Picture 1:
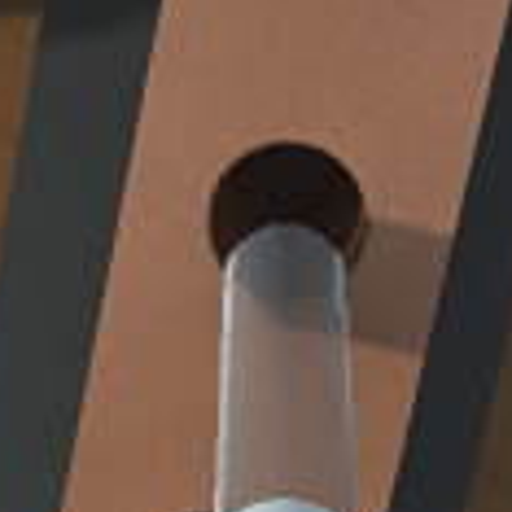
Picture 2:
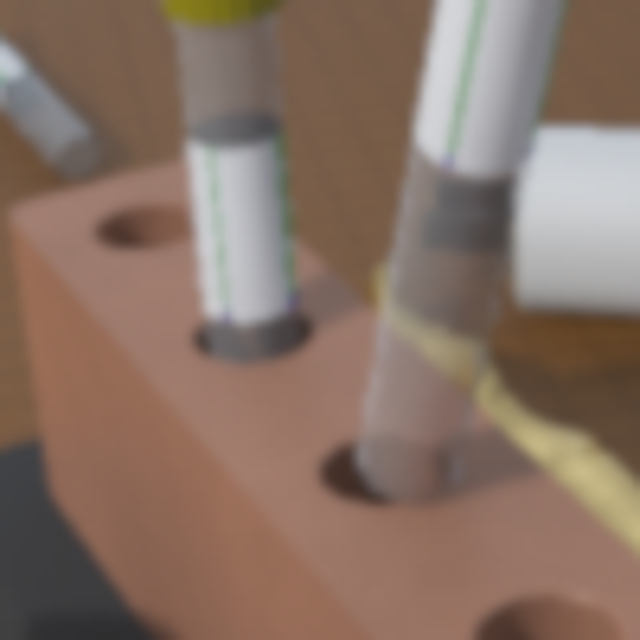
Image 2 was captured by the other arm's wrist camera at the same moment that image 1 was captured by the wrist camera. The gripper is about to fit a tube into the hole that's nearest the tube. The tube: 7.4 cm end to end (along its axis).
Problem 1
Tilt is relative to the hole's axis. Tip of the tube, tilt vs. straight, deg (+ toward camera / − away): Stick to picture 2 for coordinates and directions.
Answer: -14°

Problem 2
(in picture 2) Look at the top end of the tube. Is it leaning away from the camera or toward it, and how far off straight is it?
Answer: Toward the camera, 14 degrees

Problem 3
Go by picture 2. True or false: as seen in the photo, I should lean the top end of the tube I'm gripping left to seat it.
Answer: True

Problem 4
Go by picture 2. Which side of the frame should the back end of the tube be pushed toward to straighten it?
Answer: Left

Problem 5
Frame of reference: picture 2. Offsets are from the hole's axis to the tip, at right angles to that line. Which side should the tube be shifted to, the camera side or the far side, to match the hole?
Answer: The far side, 3 mm.

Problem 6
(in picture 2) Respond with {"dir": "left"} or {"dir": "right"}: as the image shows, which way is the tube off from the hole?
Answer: {"dir": "right"}

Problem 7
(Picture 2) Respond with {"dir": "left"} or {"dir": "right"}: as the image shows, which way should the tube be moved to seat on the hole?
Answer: {"dir": "left"}
